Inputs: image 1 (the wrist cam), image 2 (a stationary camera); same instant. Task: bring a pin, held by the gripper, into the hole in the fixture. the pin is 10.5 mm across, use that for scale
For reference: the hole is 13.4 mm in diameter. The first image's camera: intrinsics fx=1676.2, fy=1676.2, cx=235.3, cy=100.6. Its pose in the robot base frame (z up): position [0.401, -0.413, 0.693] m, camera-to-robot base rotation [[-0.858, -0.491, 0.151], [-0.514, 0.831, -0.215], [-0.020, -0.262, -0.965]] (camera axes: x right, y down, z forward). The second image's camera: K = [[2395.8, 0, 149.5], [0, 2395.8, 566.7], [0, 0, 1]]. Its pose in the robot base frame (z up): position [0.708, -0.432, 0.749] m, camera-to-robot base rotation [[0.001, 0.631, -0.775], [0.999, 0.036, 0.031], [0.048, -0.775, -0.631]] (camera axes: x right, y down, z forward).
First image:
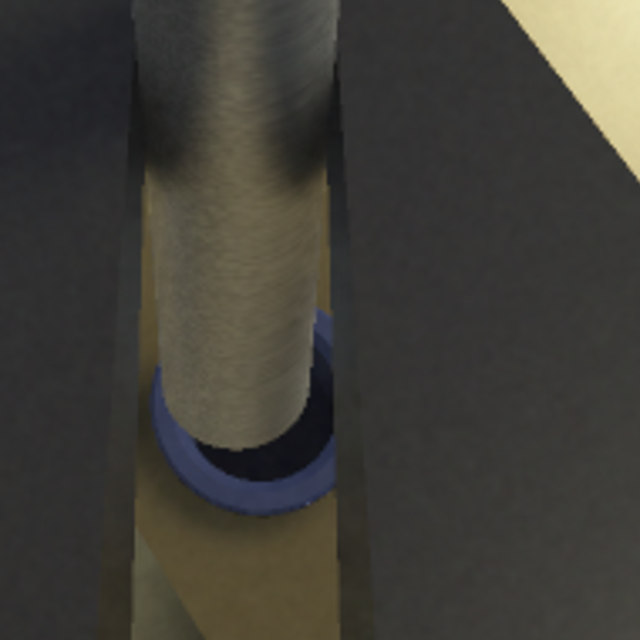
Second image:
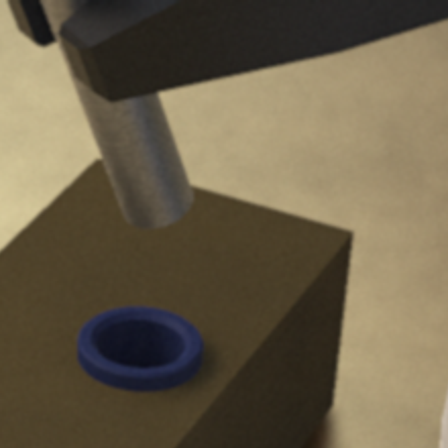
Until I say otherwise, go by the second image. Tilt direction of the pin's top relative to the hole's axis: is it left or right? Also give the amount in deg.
Left, 18°

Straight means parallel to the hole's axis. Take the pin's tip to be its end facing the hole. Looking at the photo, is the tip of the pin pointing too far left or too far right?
It's pointing too far right.

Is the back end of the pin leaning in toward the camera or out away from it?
toward

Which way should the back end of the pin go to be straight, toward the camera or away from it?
Away from the camera, by 11°.

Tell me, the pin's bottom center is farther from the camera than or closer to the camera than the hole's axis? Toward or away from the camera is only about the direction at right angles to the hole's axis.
Closer

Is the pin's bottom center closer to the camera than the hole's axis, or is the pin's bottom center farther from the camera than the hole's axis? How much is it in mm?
Closer, 1.0 mm
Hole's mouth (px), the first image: [260, 400]
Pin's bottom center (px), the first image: [235, 380]
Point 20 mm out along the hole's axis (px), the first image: [259, 376]
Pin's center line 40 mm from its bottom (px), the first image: [235, 27]
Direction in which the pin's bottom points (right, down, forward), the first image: [0.00, 0.59, 0.81]
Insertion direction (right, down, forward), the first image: [0.02, 0.26, 0.96]
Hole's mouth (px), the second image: [140, 339]
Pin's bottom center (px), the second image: [158, 203]
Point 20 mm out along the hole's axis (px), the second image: [146, 223]
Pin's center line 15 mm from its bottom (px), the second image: [129, 123]
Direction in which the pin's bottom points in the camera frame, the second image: [0.27, 0.63, 0.73]
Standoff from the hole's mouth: 24.1 mm
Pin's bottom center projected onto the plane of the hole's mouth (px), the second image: [150, 343]
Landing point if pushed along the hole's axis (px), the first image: [241, 409]

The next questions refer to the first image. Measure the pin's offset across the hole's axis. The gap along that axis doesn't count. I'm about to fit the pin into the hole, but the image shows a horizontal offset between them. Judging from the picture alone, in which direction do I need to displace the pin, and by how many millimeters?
Right, 1.6 mm.
